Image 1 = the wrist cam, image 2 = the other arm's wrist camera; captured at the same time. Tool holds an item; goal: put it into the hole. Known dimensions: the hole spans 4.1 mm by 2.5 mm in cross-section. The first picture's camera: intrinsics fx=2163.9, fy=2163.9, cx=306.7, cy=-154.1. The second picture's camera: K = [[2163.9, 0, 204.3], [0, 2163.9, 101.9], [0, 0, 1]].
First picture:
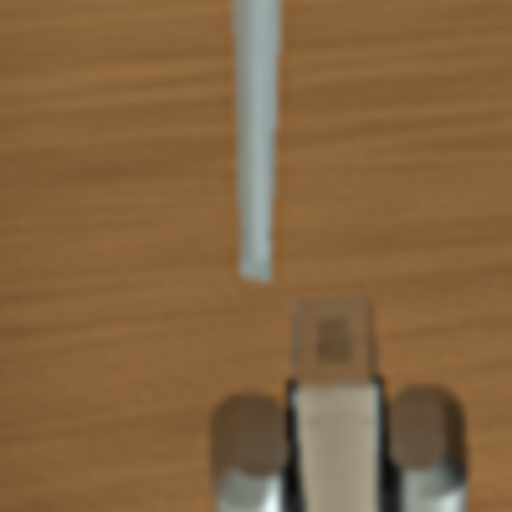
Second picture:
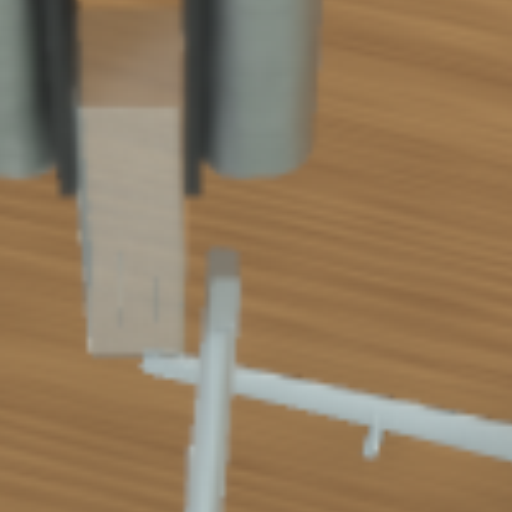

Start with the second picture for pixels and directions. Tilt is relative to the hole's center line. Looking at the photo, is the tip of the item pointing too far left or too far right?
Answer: It's pointing too far right.
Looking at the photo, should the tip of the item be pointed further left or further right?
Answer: It should be pointed further left.
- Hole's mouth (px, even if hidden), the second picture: (138, 308)
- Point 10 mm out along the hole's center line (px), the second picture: (142, 394)
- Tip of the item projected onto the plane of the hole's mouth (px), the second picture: (225, 240)
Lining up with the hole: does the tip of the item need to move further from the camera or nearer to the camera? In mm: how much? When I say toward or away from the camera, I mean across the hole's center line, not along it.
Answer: 5.4 mm nearer
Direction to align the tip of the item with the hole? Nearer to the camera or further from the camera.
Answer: Nearer
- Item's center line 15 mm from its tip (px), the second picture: (213, 399)
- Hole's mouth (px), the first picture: (333, 340)
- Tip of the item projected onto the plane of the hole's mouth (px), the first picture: (257, 279)
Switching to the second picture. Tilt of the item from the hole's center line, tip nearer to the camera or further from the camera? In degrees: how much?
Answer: 3 deg further
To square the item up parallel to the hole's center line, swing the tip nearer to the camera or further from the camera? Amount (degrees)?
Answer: 3 deg nearer
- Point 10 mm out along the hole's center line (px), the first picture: (330, 271)
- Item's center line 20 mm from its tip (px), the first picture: (256, 128)
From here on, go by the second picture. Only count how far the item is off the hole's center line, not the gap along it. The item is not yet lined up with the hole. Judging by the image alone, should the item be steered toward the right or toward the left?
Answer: Toward the left
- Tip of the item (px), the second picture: (225, 263)
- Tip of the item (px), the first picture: (255, 263)
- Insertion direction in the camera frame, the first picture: [0.03, 0.66, 0.75]
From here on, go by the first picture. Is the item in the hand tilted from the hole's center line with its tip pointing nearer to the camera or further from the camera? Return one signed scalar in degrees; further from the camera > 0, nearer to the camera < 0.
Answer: 4
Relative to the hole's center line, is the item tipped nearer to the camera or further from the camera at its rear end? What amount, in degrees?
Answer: 4 deg nearer
